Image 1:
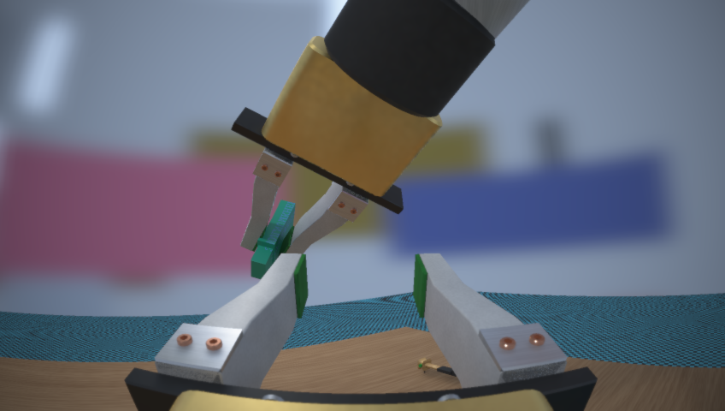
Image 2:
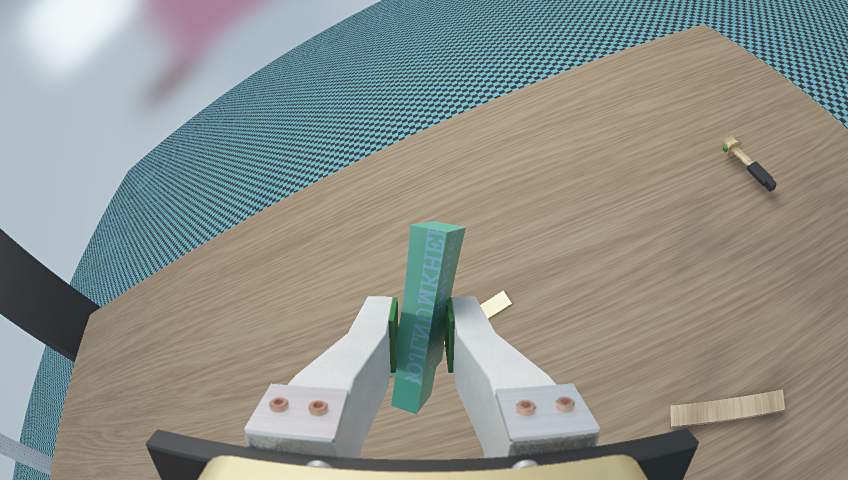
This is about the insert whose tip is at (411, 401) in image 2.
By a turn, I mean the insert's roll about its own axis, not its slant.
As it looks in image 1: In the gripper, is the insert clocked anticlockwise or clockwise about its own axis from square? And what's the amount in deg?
20° anticlockwise
